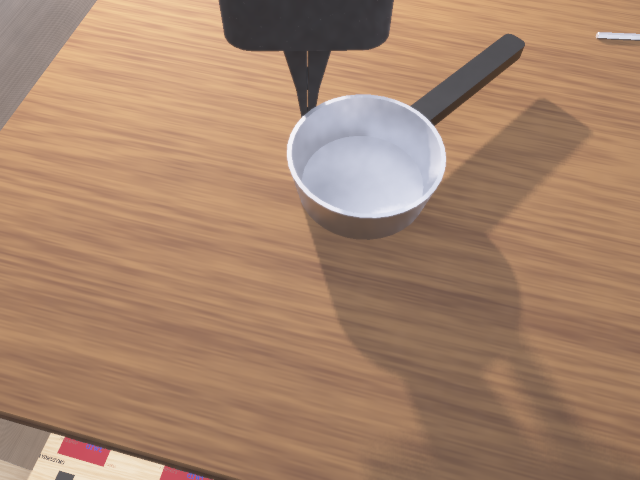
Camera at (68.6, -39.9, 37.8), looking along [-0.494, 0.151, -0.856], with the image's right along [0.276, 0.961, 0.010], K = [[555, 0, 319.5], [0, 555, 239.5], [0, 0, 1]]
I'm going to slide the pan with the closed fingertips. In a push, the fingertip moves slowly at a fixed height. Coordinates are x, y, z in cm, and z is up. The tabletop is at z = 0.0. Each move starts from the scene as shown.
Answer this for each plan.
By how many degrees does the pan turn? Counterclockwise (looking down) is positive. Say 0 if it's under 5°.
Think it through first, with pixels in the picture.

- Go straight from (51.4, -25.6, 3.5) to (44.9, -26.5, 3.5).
Center of mass: (374, 164)
Path: (439, 243) to (396, 176)
Looking along the push, its line passes 0.2 cm right of the center of mass.
That leaves almost no lever to turn it.
Answer: 0

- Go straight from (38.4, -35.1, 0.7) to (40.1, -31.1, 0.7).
Center of mass: (374, 164)
Path: (271, 159) to (322, 164)
Looking along the push, its line passes 0.2 cm left of the center of mass.
That leaves almost no lever to turn it.
Answer: 0

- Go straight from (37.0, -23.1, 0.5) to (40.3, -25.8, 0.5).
Center of mass: (374, 164)
Path: (397, 121) to (381, 154)
The line of the push goes through the center of mass.
That leaves almost no lever to turn it.
Answer: 0
